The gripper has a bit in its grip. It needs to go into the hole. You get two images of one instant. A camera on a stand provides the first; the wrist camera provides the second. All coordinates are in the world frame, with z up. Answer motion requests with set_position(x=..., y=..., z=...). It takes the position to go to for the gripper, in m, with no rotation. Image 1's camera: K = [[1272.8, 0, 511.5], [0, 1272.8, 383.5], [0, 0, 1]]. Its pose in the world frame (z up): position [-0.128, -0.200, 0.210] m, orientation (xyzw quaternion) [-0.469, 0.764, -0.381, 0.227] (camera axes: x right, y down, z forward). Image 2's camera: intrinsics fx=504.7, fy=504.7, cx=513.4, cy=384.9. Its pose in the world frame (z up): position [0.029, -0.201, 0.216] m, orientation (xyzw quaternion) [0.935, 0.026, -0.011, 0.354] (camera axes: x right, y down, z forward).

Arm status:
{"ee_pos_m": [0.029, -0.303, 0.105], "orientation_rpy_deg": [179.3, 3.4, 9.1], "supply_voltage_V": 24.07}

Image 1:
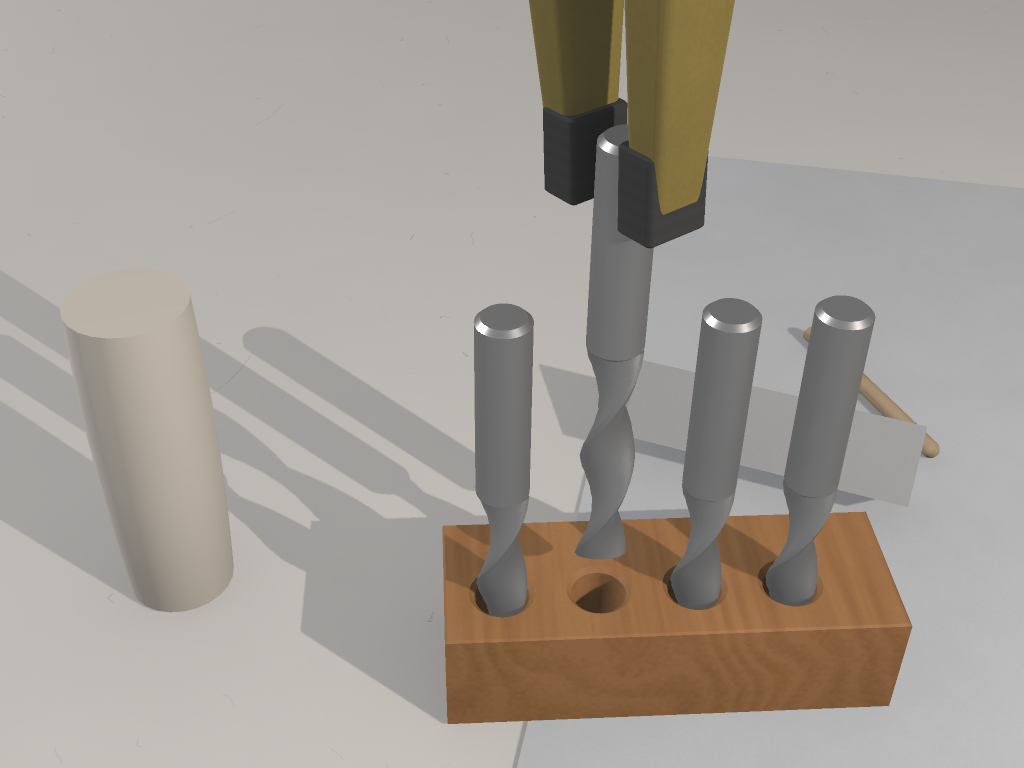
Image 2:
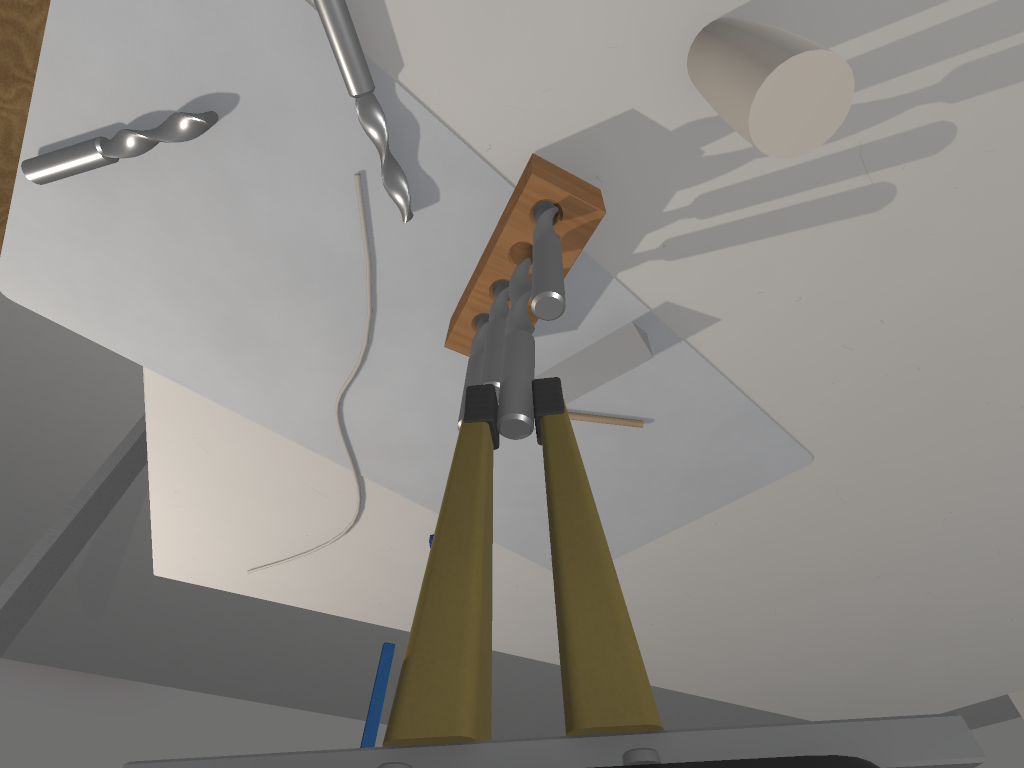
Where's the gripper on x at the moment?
0.029 m
